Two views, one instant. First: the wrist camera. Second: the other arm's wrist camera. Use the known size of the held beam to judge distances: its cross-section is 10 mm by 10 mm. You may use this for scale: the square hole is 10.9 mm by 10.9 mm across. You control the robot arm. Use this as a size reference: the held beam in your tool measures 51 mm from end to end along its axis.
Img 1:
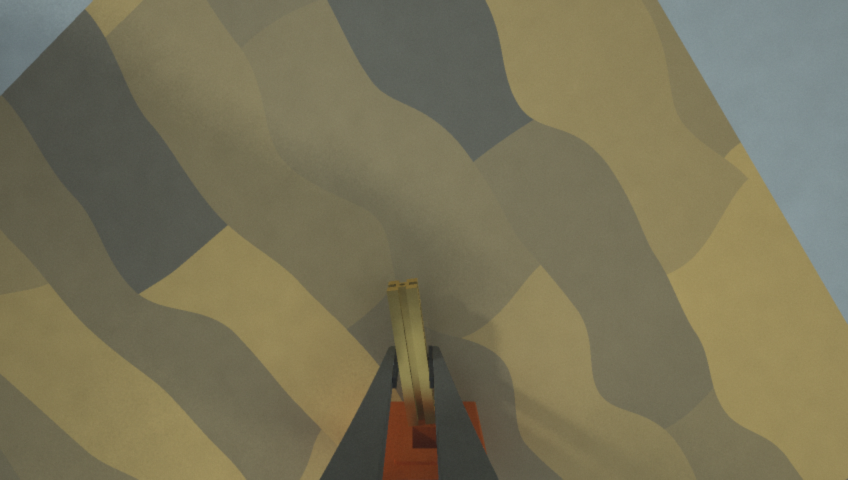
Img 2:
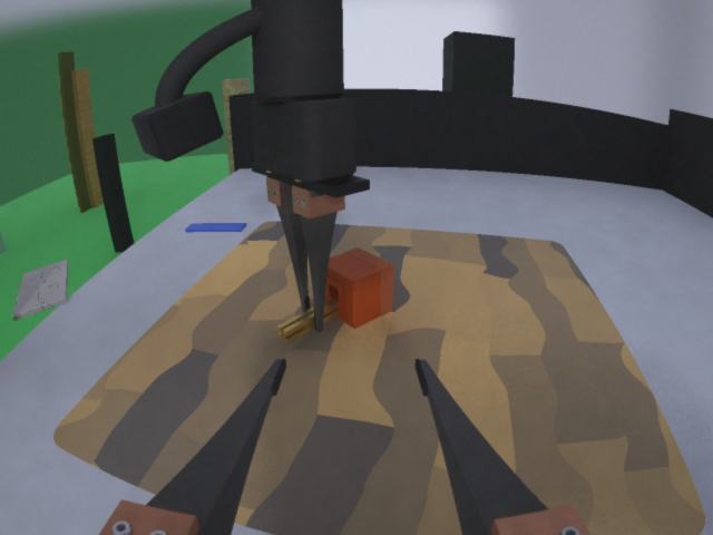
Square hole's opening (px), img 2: x=333, y=292
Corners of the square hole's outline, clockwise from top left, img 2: x=328, y=283, x=337, y=288, x=338, y=301, x=329, y=295
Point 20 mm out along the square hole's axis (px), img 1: x=428, y=385
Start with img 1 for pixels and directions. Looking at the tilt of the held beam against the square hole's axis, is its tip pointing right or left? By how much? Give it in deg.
7.5° right
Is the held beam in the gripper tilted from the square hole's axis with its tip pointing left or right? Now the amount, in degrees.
7.5° right
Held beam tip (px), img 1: x=421, y=415
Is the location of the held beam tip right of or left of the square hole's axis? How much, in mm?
2.2 mm left
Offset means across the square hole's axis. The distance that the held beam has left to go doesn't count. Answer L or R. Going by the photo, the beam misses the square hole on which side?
L
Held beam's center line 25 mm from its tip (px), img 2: x=310, y=319
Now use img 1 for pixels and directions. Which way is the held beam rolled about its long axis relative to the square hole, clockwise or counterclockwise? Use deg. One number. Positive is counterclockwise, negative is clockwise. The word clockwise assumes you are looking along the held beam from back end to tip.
0.0
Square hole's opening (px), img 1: x=428, y=437
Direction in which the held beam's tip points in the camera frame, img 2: [0.66, -0.33, 0.67]
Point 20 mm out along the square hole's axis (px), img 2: x=311, y=301
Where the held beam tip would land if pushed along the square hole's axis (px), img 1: x=421, y=417
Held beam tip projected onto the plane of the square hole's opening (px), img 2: x=335, y=305
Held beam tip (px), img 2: x=334, y=305
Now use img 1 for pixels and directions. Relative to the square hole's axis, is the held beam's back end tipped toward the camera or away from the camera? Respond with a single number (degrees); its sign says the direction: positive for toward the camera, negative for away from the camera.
0.4
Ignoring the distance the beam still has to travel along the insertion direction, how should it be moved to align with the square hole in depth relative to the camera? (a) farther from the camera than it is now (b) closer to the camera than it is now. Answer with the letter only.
b
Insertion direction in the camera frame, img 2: [0.76, -0.30, 0.58]
